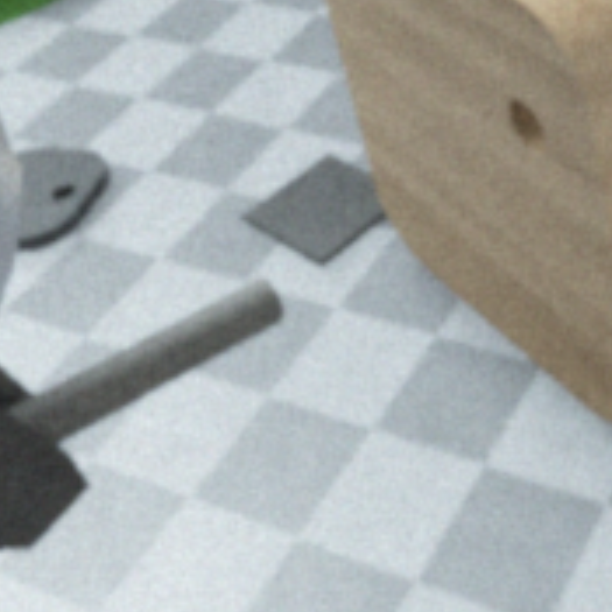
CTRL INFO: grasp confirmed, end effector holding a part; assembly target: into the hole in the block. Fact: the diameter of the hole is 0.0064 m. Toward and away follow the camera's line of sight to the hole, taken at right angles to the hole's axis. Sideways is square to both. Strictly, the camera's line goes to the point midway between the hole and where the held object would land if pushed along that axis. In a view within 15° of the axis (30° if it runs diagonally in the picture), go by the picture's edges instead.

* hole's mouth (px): (526, 125)
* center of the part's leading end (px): (273, 298)
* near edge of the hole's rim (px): (537, 119)
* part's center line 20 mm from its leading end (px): (70, 407)
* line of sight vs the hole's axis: 65°
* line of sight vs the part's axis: 75°
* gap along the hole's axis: 32 mm
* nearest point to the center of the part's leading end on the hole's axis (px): (268, 283)
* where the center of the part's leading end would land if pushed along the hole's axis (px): (530, 140)
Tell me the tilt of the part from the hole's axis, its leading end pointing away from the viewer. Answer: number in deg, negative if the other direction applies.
3
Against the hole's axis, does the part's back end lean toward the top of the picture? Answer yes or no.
yes
